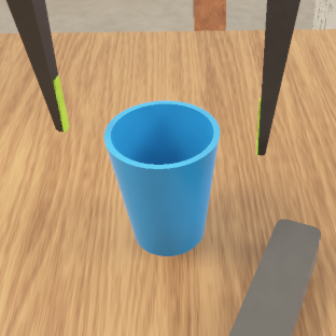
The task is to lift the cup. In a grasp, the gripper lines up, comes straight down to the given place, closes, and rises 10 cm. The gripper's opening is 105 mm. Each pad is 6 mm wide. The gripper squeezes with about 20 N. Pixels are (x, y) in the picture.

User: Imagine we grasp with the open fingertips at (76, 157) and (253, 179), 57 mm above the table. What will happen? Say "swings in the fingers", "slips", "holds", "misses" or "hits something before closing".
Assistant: holds
